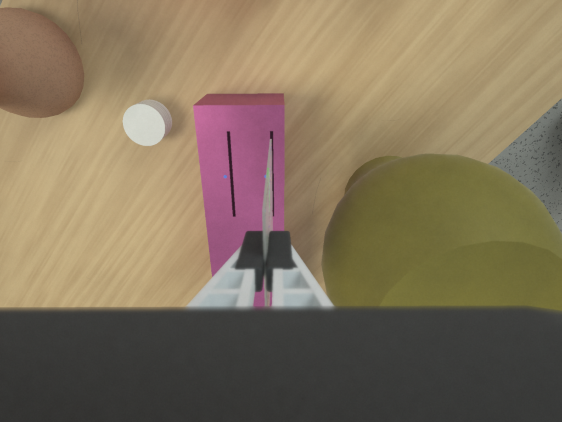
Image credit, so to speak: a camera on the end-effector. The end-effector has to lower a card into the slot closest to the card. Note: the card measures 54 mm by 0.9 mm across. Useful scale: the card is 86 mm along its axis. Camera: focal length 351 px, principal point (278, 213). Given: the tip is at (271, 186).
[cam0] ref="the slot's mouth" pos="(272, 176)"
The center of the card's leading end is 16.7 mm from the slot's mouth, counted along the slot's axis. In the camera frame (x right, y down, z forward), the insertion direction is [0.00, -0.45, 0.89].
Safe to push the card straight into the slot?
Yes. It's lined up and straight, so slide it straight in.
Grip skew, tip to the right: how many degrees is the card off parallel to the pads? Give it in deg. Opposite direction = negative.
0.4
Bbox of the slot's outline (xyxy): [269, 131, 274, 215]
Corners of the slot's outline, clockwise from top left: (269, 131), (273, 131), (274, 215), (271, 215)
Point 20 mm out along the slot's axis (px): (271, 189)
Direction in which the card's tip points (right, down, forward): [0.01, -0.45, 0.89]
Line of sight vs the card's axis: 22.5 degrees
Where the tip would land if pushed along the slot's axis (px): (271, 175)
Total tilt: 0.4 degrees
